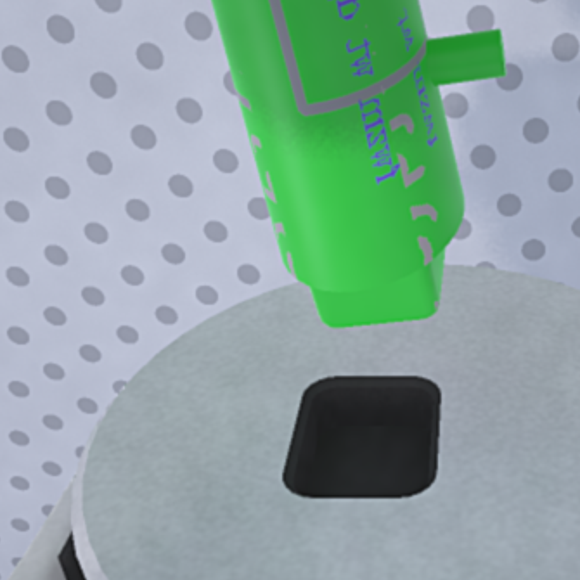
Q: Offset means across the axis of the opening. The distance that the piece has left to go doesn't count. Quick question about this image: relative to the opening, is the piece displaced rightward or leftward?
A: It's displaced rightward.
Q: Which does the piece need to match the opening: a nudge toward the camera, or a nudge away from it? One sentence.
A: It needs a nudge toward the camera.
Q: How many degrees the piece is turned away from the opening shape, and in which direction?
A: 2° clockwise
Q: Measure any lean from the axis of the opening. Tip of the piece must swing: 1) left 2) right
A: 1
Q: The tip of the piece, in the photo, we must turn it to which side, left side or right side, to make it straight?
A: left
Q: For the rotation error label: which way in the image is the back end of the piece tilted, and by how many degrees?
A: Left, 8°
